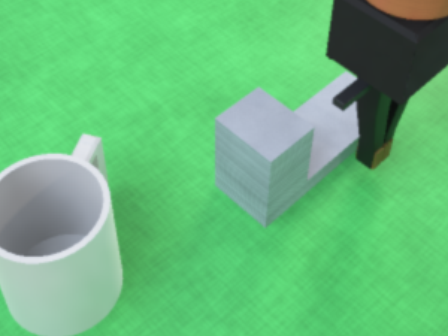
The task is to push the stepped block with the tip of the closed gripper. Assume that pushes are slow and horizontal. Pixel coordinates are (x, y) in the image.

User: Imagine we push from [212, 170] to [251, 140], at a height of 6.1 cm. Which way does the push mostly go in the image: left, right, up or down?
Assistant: right

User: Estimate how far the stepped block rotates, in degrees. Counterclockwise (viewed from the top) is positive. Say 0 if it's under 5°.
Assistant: 0
